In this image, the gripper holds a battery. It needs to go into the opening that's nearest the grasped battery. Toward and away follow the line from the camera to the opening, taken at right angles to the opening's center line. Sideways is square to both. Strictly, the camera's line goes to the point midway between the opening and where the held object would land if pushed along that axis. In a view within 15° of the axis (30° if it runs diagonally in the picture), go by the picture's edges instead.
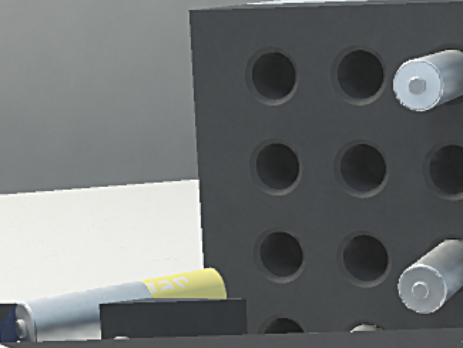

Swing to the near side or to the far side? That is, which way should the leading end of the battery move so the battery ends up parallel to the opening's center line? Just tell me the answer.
far side
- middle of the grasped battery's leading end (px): [214, 291]
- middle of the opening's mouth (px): [279, 255]
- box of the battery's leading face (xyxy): [202, 268, 227, 314]
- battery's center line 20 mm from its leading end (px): [132, 307]
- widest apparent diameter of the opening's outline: 46 px
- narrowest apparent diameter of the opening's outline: 41 px
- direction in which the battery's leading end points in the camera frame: [0.83, -0.15, 0.53]
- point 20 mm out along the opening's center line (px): [245, 274]
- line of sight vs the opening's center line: 25.6°
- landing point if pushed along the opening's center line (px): [279, 255]
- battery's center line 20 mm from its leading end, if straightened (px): [172, 315]
